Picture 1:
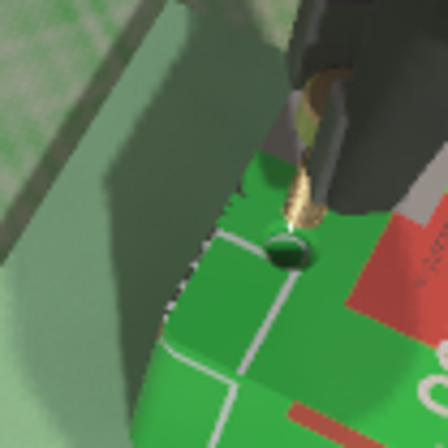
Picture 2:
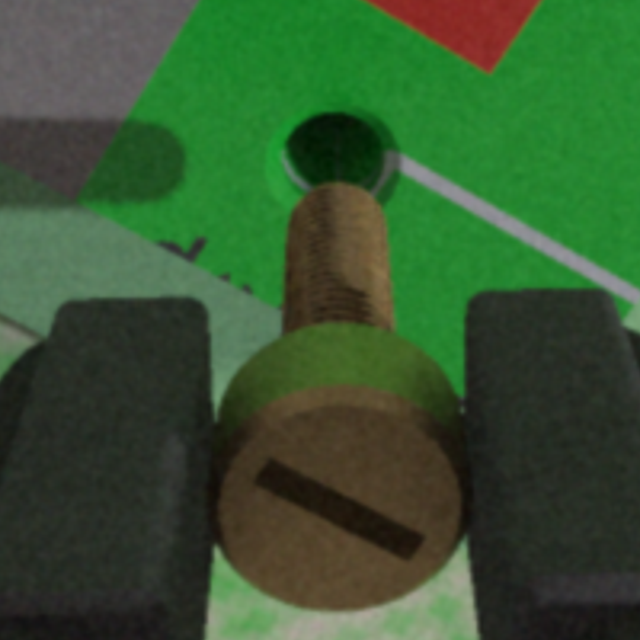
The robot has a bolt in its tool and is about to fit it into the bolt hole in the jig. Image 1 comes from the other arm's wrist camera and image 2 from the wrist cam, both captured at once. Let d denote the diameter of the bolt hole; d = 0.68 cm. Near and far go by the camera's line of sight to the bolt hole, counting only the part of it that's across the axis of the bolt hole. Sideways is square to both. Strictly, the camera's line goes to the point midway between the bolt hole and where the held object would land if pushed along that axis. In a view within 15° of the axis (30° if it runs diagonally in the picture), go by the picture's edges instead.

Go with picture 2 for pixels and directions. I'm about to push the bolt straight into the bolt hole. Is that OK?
Yes. It's lined up and straight, so guide it straight in.
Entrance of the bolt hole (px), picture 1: (290,245)
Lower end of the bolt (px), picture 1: (303,212)
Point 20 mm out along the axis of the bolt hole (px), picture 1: (319,169)
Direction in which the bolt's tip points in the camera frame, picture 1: [-0.01, 0.51, 0.86]
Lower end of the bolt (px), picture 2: (336,226)
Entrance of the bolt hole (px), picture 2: (333,165)
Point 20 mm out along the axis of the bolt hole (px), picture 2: (334,315)
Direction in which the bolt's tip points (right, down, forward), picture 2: [-0.06, -0.31, 0.95]
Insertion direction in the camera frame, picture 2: [-0.06, -0.31, 0.95]
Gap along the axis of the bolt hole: 9.1 mm
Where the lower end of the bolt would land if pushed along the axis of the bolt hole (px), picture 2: (335,165)
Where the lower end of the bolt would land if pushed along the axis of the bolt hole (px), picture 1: (290,246)
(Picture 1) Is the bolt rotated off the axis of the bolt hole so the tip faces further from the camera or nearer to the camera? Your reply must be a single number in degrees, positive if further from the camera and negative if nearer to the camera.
0
